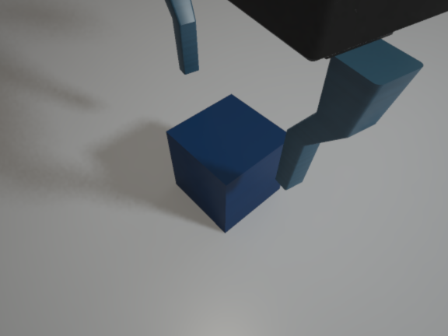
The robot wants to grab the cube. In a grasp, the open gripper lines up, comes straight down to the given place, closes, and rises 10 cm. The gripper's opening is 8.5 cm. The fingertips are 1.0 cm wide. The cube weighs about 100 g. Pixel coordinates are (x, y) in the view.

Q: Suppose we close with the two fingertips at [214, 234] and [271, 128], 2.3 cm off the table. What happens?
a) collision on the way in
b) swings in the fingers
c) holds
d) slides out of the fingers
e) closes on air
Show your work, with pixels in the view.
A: Way in: clear.
The fingers overlap it by 2.6 cm from their tips.
Width at the pads: 5.3 cm
Once gripped, the pads press on it about 10° from head-on.
Weight: about 100 g
Center of mass: [228, 162], 1.5 cm horizontally from the middle of where it's gripped
The pads can hold that.
Answer: c
